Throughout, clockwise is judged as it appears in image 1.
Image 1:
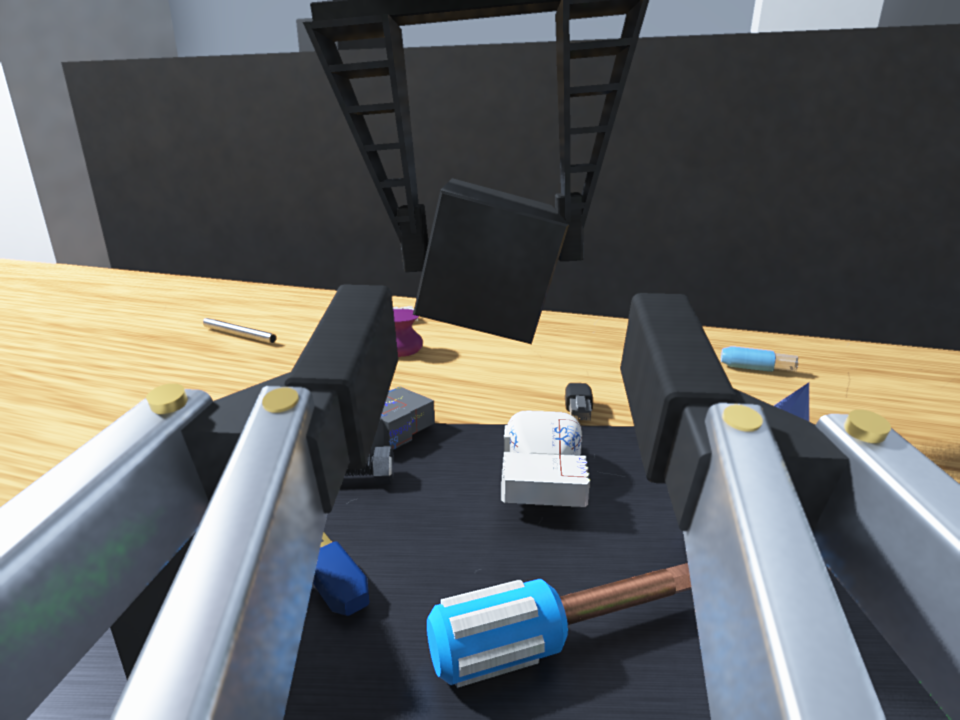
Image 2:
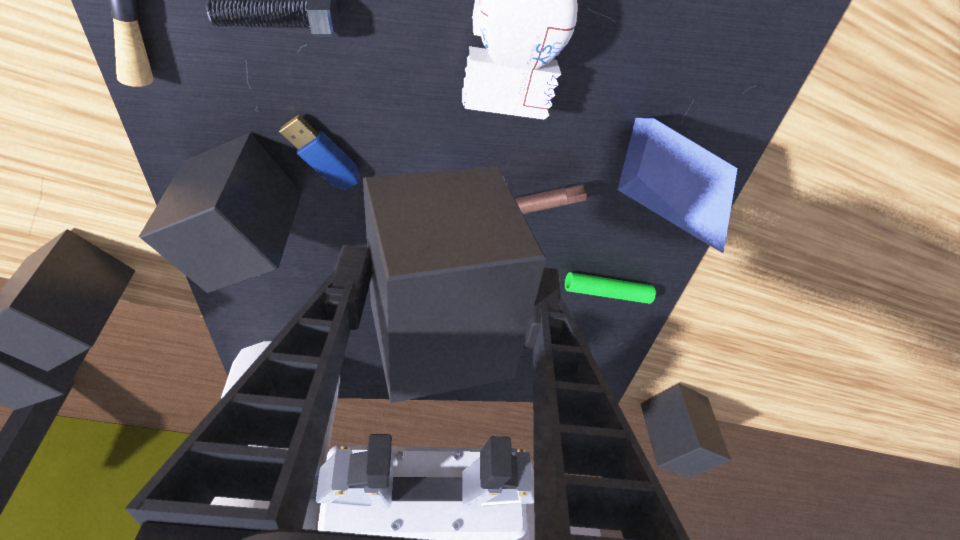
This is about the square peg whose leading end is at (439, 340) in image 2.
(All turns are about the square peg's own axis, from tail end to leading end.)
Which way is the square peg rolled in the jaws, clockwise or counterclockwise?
clockwise
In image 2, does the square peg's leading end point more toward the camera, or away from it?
away
